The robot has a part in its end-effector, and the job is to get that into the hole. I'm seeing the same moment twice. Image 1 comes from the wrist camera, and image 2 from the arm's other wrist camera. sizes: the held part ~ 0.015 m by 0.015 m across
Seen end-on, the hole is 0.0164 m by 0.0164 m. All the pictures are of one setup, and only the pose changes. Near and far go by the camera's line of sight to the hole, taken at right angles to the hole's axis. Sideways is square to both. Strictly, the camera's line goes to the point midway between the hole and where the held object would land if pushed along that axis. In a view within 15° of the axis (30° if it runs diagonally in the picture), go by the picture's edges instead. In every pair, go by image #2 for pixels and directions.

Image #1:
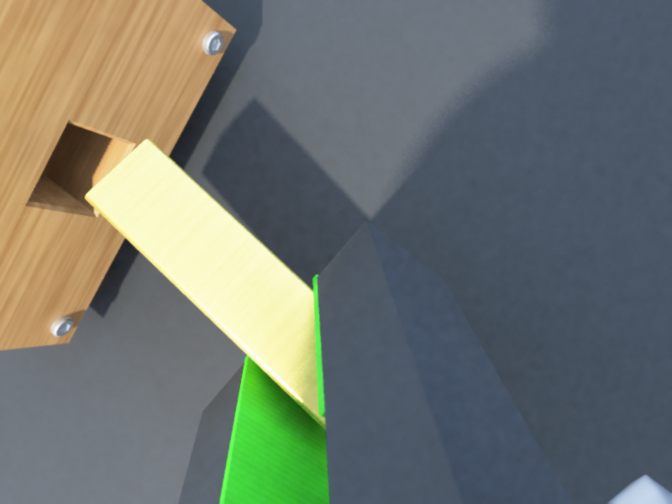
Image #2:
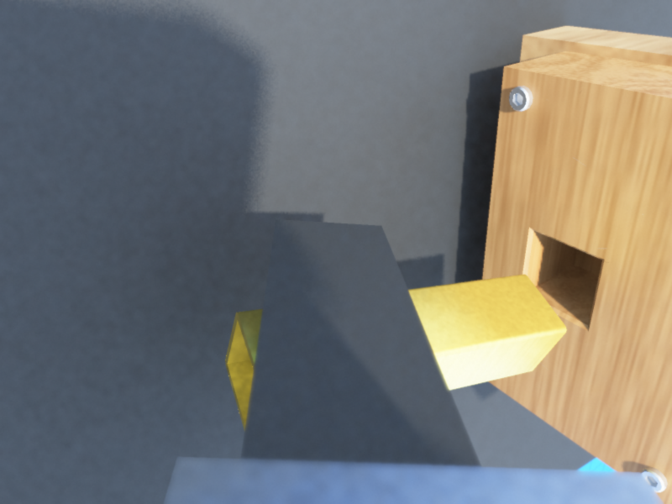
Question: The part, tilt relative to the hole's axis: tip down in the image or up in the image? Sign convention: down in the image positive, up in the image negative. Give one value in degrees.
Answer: 15
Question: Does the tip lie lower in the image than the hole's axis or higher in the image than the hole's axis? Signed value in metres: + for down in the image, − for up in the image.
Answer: 0.0047
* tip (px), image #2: x=527, y=322
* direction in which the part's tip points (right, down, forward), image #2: [0.90, -0.08, 0.42]

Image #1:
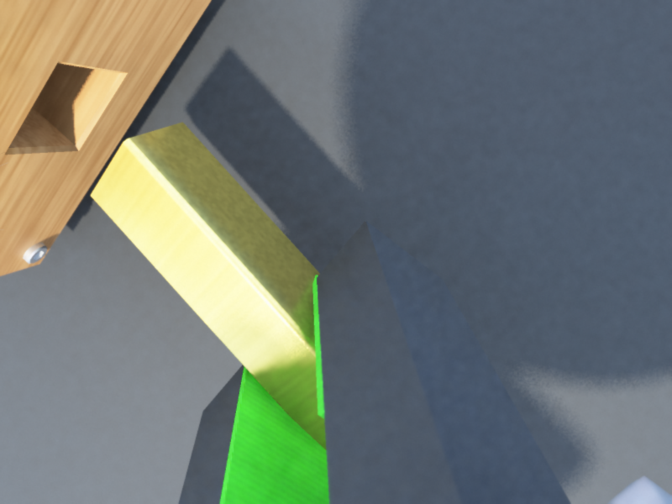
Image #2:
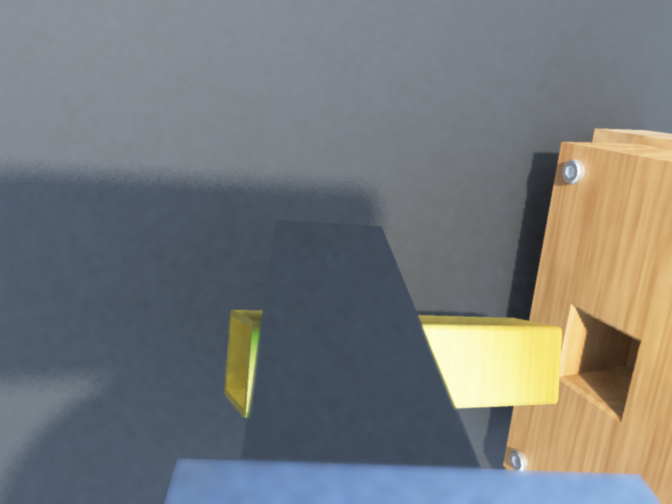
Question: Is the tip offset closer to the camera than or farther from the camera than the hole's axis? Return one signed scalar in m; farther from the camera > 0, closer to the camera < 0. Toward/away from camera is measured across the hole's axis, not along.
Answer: 0.0035
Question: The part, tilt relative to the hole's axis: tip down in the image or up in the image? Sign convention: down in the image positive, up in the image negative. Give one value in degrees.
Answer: 6
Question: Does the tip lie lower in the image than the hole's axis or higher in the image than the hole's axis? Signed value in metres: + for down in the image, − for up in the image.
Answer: -0.0023
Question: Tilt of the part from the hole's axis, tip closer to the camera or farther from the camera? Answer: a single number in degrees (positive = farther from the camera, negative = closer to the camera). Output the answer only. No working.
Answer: 3
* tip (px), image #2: x=532, y=358
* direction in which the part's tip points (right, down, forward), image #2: [0.92, 0.07, 0.38]

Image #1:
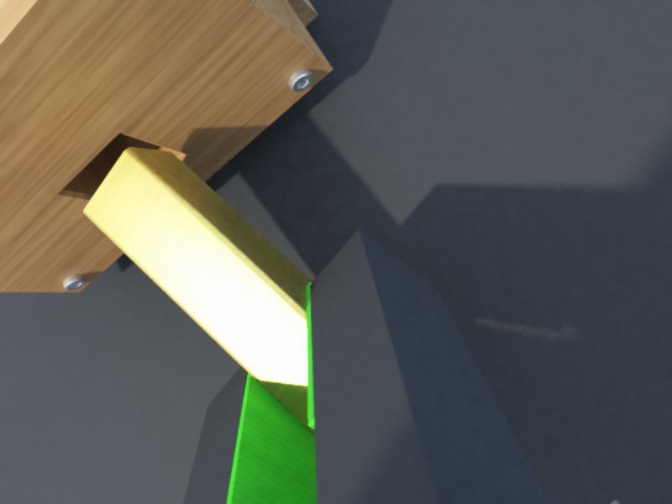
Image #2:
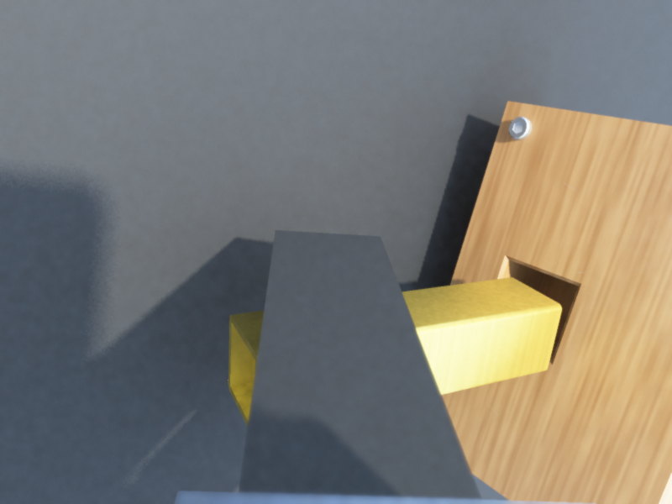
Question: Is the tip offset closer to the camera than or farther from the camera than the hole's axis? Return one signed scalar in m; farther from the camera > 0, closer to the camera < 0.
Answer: -0.0017
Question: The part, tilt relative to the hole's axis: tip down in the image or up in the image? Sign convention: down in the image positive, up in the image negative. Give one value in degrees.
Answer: -5
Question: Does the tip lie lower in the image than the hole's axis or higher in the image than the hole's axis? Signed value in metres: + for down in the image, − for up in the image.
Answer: 0.0031
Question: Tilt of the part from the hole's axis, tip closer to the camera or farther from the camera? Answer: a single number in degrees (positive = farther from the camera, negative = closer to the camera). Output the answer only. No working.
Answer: -19
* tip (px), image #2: x=527, y=322
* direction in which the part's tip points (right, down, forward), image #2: [0.90, -0.08, 0.42]

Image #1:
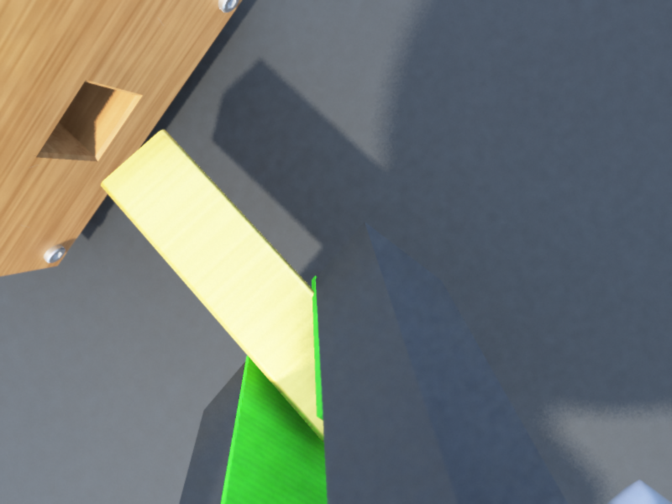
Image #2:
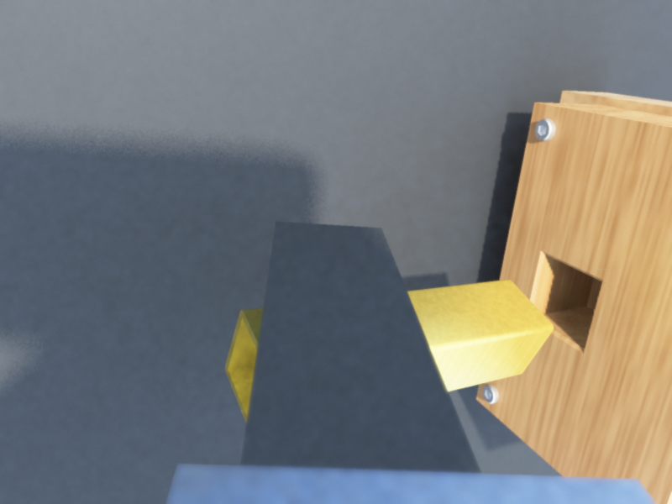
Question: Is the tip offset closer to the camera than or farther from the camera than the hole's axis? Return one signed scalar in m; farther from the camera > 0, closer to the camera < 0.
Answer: -0.0016
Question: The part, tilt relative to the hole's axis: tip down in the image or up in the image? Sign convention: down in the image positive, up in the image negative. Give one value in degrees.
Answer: 0
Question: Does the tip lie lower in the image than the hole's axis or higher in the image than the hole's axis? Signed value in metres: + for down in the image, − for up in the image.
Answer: 0.0039
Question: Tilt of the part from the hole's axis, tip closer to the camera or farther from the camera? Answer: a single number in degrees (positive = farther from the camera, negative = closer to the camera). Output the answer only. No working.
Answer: 6
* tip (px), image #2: x=513, y=326
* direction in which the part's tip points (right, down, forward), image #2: [0.86, -0.05, 0.51]

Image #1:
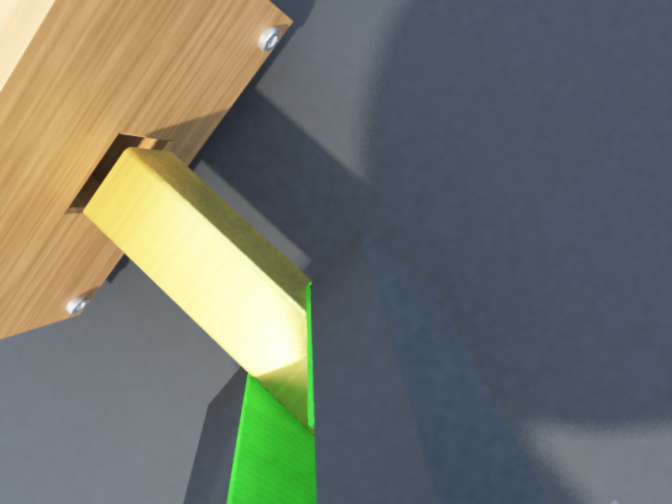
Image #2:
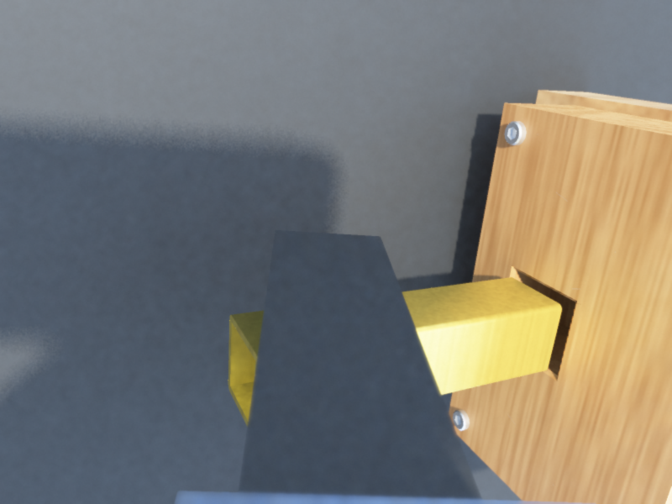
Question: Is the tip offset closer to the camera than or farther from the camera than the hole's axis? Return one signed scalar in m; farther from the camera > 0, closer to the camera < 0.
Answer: 0.0000
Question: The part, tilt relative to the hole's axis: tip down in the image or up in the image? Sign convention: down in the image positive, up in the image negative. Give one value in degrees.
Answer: 0
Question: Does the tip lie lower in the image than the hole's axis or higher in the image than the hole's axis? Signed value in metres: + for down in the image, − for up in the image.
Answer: 0.0000
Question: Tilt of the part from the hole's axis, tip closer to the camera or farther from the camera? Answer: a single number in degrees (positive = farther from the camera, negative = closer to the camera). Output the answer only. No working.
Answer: 0
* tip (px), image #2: x=527, y=322
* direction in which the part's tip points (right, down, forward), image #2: [0.90, -0.08, 0.42]

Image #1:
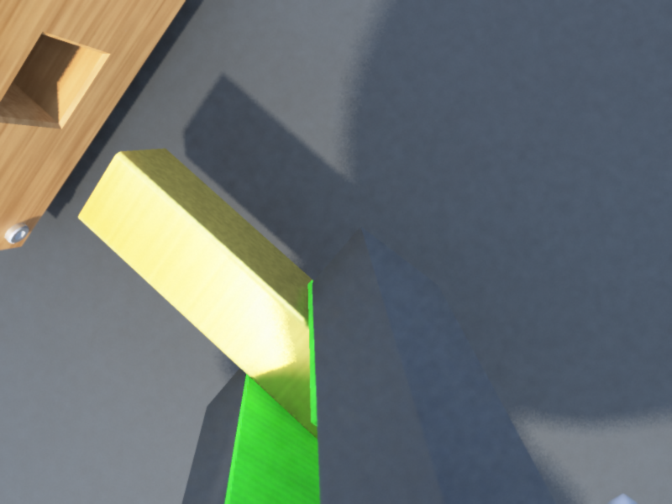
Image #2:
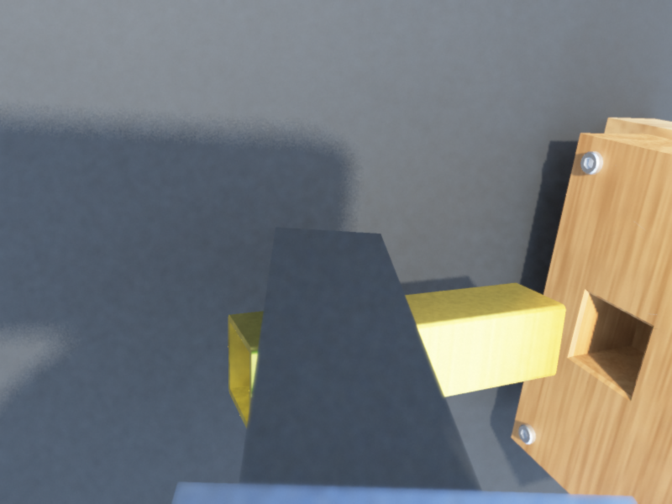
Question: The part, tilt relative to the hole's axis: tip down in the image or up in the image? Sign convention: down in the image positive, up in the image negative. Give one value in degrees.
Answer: 0
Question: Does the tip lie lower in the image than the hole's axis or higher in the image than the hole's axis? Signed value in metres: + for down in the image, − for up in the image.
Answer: -0.0057
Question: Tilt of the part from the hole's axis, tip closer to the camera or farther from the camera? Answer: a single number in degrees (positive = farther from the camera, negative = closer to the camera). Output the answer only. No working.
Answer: 0
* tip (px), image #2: x=533, y=327
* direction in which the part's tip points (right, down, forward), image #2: [0.92, -0.06, 0.39]
